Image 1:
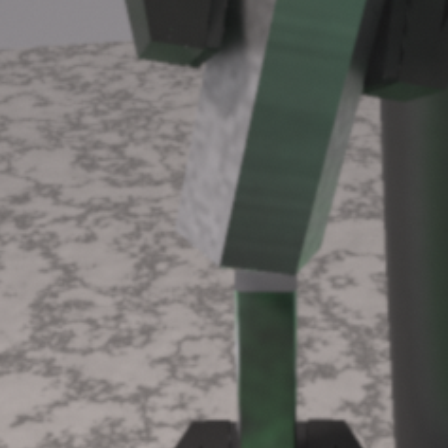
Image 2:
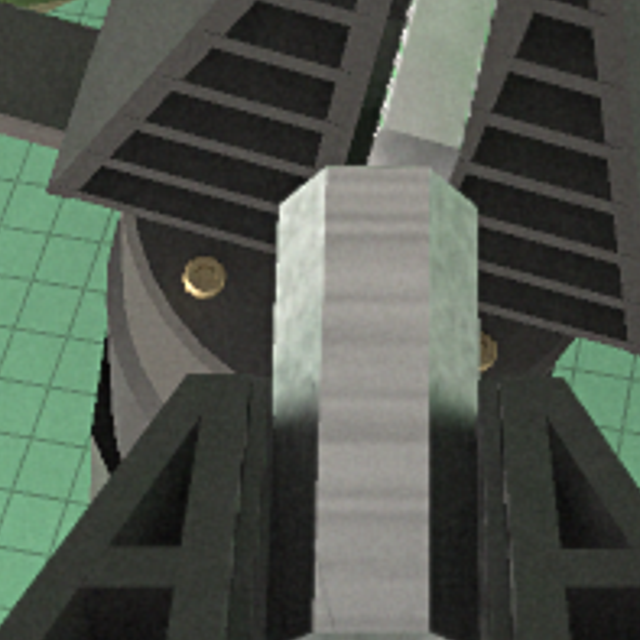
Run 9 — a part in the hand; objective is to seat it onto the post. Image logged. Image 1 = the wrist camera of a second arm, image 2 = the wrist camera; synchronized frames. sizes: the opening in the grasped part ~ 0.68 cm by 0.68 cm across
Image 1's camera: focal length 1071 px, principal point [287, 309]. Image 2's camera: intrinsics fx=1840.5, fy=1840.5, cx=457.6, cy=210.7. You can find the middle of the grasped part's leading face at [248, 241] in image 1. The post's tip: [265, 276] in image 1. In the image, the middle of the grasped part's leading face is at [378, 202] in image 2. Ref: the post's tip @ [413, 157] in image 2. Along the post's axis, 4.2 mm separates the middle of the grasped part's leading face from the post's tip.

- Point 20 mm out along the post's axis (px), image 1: [263, 82]
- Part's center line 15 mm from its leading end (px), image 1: [280, 98]
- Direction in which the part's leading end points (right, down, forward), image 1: [-0.22, 0.85, 0.49]
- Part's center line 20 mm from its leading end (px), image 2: [374, 457]
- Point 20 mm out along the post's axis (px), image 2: [352, 395]
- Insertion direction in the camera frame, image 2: [0.20, -0.86, 0.48]
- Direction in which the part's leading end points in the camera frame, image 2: [-0.01, -0.90, 0.44]
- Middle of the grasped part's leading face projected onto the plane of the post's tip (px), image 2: [390, 156]
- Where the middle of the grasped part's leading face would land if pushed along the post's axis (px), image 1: [249, 279]
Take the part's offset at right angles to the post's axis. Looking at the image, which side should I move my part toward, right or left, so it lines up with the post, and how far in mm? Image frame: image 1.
Right, 1.7 mm
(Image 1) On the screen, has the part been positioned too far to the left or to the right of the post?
It has been positioned too far to the left.
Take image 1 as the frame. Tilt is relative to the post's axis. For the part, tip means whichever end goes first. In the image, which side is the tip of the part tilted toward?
Left
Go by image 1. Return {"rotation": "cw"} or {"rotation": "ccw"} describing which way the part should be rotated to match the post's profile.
{"rotation": "cw"}
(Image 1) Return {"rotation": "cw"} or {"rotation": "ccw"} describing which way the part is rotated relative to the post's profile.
{"rotation": "ccw"}
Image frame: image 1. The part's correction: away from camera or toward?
Away from the camera.
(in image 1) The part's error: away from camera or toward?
Toward the camera.
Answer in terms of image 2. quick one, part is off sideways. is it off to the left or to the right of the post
to the left
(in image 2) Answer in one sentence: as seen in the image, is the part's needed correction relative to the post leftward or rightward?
Its needed correction is rightward.
